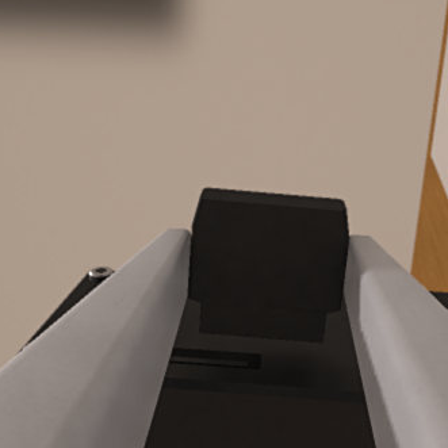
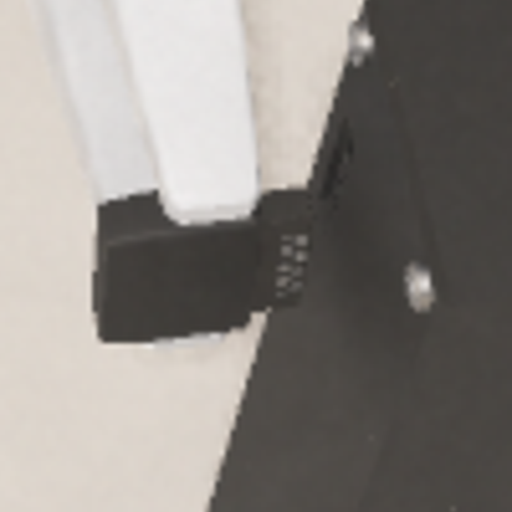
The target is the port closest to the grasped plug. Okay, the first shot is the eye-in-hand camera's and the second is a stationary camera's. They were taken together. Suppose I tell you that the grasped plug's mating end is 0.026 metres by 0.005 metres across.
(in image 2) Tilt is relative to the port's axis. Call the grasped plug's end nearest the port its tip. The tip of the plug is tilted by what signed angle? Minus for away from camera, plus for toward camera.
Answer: +3°

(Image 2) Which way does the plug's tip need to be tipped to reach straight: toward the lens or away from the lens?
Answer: Away from the lens, by 3°.

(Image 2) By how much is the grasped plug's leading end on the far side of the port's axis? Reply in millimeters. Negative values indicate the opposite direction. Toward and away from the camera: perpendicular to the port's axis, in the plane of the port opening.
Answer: 9.5

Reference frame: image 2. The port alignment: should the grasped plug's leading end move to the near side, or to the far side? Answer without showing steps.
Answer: Near side

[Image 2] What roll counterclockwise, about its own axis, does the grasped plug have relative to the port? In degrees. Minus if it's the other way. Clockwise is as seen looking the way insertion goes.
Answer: 4

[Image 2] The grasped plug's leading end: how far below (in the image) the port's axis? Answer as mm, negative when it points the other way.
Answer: 9.5
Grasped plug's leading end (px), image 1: (261, 332)
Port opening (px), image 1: (197, 357)
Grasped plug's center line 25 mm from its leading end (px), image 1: (271, 220)
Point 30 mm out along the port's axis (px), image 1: (199, 219)
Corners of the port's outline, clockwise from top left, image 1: (138, 344), (262, 353), (260, 369), (130, 360)
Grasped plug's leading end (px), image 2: (303, 246)
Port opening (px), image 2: (335, 173)
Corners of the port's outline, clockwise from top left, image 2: (345, 112), (353, 147), (326, 233), (318, 198)
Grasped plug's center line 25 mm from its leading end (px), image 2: (131, 270)
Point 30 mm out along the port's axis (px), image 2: (127, 196)
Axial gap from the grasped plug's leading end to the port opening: 3.8 mm
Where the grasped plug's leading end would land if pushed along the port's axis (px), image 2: (329, 243)
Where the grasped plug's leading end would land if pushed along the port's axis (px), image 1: (260, 348)

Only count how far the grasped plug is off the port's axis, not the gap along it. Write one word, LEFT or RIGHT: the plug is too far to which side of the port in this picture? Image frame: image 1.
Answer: RIGHT

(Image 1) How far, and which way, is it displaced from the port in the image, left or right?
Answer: 13.1 mm right

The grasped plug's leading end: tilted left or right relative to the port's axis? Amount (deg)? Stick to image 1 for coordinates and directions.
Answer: Left, 3°

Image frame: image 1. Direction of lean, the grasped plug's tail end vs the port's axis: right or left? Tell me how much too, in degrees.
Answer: Right, 3°
